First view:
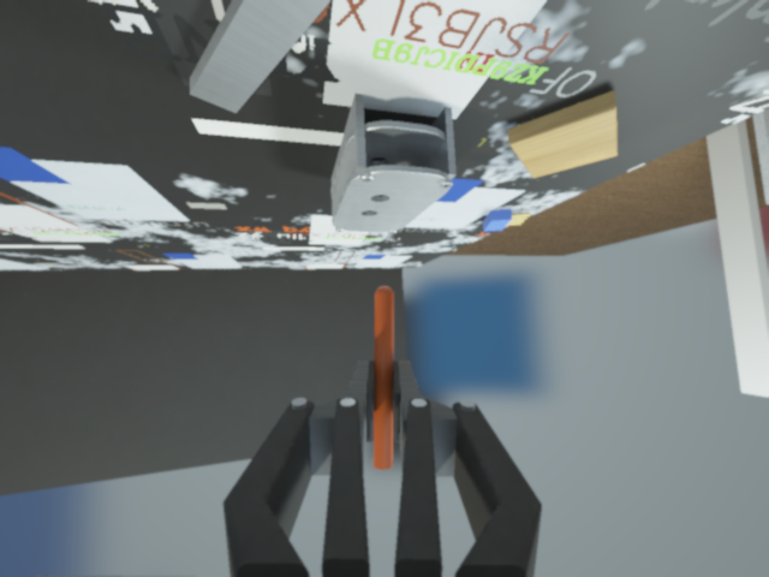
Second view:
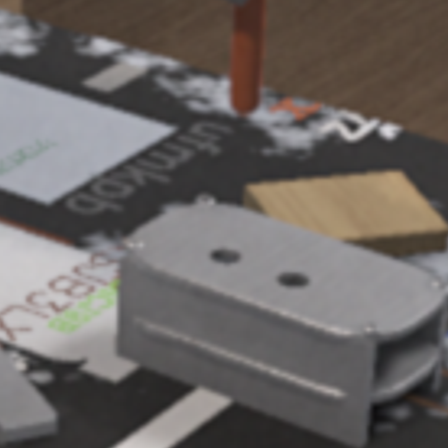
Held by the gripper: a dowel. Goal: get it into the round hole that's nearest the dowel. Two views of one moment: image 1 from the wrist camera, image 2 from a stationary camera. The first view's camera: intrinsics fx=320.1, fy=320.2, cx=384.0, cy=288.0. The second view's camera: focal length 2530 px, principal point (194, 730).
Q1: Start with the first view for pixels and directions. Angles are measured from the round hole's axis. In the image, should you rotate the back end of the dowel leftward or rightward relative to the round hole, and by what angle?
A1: Rightward, 3°

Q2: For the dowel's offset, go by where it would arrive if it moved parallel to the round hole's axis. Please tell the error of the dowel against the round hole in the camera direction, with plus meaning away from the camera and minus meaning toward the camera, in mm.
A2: +2.6 mm
